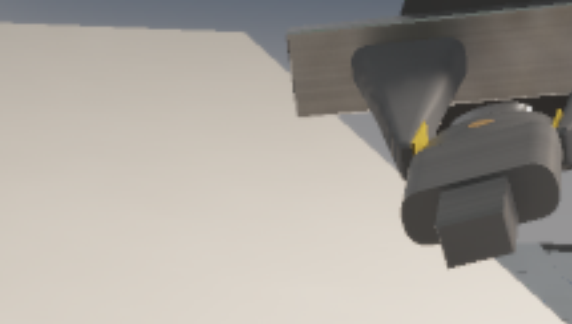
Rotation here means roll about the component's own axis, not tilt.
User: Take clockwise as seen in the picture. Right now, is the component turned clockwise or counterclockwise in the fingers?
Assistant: counterclockwise
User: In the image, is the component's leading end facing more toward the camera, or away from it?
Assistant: toward
